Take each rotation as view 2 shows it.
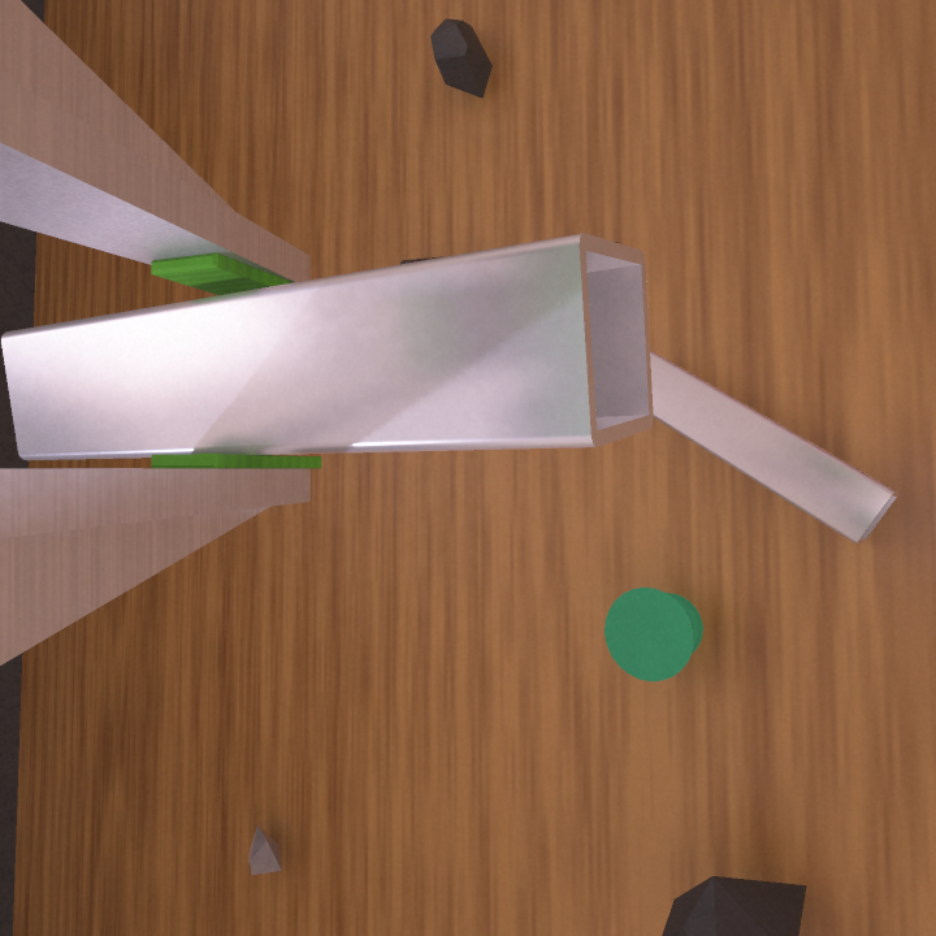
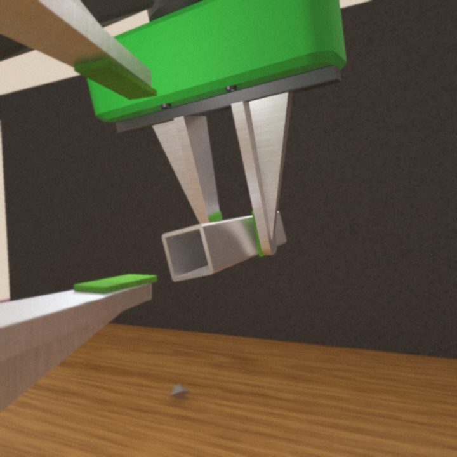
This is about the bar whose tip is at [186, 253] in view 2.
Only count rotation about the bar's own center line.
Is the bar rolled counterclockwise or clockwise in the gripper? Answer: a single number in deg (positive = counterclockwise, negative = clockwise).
8
